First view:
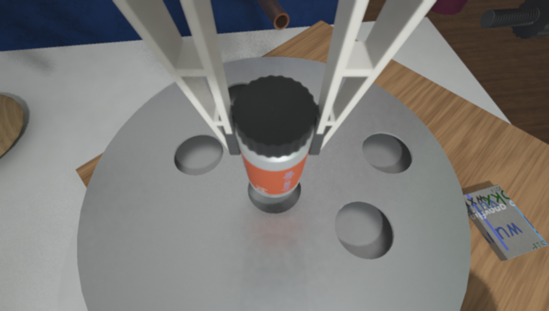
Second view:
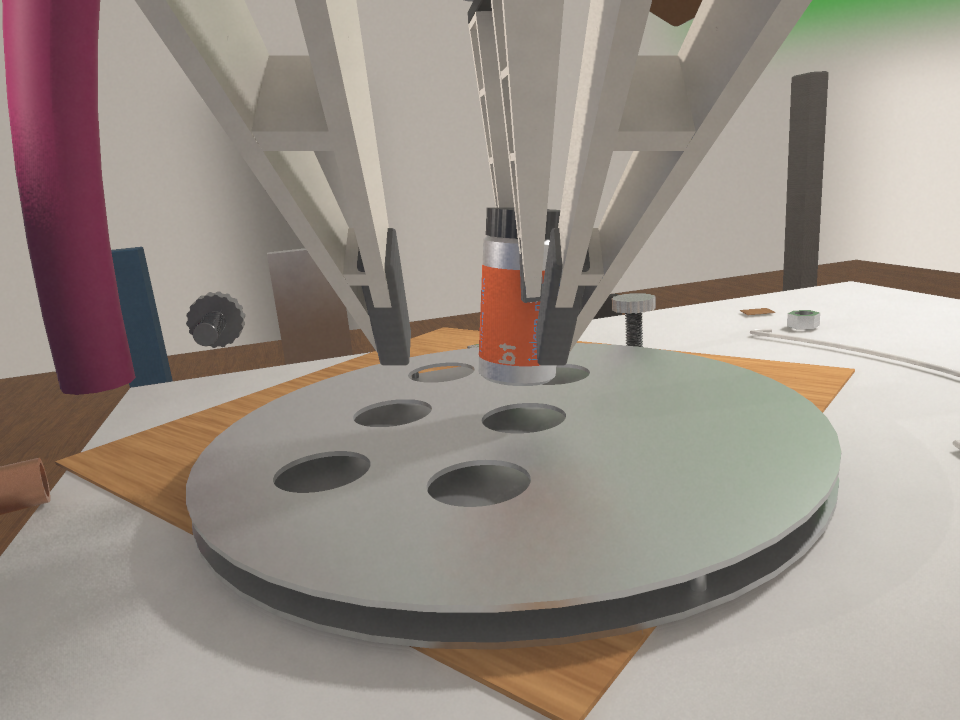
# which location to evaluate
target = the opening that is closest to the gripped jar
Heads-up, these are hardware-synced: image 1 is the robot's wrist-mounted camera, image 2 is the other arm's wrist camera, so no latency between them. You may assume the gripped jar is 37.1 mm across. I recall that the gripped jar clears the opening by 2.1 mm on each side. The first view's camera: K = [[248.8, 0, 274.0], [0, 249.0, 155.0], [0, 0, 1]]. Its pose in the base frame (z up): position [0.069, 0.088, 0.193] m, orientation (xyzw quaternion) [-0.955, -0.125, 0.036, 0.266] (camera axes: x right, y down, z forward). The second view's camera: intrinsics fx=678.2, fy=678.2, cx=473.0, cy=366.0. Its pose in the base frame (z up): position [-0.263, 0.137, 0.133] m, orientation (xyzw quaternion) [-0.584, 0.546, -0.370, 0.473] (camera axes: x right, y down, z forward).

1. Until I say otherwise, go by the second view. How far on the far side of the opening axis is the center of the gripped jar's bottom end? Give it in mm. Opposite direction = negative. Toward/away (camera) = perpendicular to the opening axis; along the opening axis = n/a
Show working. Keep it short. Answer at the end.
The second view: bottom at [516, 376], opening at [523, 417]
The first view: bottom at [274, 172], opening at [274, 187]
Let g be the gap along the axis, d the offset away from the second view's camera, and s the offset to the right in the second view
s ≈ -2.0 mm
In the second view it looks 19.8 mm out along the axis: 0.94 g + 0.35 d = 19.8
In the first view it looks 0.1 mm across the axis (right is positive): 0.98 d - 0.18 s = 0.1
Solving: g = 21.2 mm, d = -0.3 mm
Final answer: -0.3
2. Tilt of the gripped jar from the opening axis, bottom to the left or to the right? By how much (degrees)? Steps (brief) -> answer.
Bottom at [516, 376]
30 mm back along its center line: [519, 314]
If it were straight, that would be at [512, 315]
The difference has a component of 7.8 px to the right
At about 2.14 px/mm, that's 7.8 / 2.14 = 3.6 mm
Its upper end leans asin(3.6 / 30) = 7° that way, so its bottom points to the left
Final answer: 7° left
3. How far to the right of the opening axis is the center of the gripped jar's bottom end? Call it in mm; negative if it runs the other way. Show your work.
Bottom at [516, 376], opening at [523, 417]
Gap along the axis ≈ 21.3 mm
Pushed straight in, it lands at [519, 417]
Its miss has a component of 4.1 px to the left
Scale that way ≈ 2.05 px/mm
Offset = 4.1 / 2.05 = 2.0 mm
Final answer: -2.0
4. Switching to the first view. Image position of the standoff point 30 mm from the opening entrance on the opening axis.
[274, 169]
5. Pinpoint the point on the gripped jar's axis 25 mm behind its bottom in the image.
[274, 158]
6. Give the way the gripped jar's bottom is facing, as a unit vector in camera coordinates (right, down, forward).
[0.00, 0.41, 0.91]
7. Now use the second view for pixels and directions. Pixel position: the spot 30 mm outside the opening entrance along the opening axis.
[519, 358]
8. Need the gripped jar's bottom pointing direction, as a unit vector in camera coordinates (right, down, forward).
[-0.04, 0.97, 0.26]
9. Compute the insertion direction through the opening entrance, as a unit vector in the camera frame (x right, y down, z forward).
[0.09, 0.96, 0.28]
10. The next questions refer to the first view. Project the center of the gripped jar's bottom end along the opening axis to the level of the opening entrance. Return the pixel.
[274, 185]
